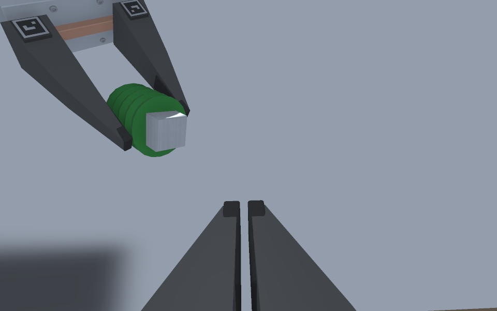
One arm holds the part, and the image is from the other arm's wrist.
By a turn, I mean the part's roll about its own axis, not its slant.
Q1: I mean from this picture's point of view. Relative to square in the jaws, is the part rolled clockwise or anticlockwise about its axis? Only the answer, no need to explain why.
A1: Clockwise
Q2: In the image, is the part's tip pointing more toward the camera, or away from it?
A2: Toward
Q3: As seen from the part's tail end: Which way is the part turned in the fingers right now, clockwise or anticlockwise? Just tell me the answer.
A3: Anticlockwise
